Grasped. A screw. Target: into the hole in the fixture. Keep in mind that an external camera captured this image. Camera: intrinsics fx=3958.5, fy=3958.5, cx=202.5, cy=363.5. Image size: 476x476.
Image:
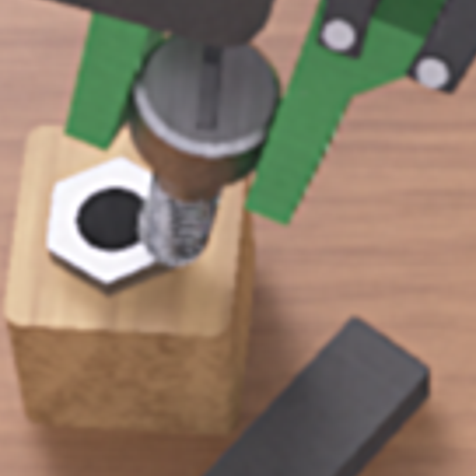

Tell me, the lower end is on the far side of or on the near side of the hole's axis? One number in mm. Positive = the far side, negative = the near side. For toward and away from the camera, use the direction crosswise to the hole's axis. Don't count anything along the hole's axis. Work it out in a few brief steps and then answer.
Lower end at [174, 235], hole at [113, 219]
Gap along the axis ≈ 1.1 mm
Pushed straight in, it lands at [174, 238]
Its miss has a component of 26.9 px to the near side
Scale that way ≈ 5.22 px/mm
Offset = 26.9 / 5.22 = 5.2 mm
So: -5.2
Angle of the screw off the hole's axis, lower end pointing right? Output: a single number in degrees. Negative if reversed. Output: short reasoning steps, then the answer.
Lower end at [174, 235]
30 mm back along its center line: [196, 143]
If it were straight, that would be at [162, 137]
The difference has a component of 32.5 px right
At about 6.37 px/mm, that's 32.5 / 6.37 = 5.1 mm
Its back end leans asin(5.1 / 30) = 10° that way, so its lower end points left
So: -10
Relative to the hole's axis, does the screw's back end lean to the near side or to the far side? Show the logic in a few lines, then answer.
Lower end at [174, 235]
30 mm back along its center line: [196, 143]
If it were straight, that would be at [162, 137]
The difference has a component of 8.2 px to the near side
At about 5.4 px/mm, that's 8.2 / 5.4 = 1.5 mm
Its back end leans asin(1.5 / 30) = 3° that way, so its lower end points to the far side
So: Near side
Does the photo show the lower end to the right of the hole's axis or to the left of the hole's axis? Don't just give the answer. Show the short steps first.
Lower end at [174, 235], hole at [113, 219]
Gap along the axis ≈ 1.1 mm
Pushed straight in, it lands at [174, 238]
Its miss has a component of 57.8 px right
Scale that way ≈ 6.1 px/mm
Offset = 57.8 / 6.1 = 9.5 mm
So: Right
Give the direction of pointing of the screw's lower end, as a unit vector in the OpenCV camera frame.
[-0.12, 0.45, 0.88]
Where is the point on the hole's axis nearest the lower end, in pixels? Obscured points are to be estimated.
[113, 215]
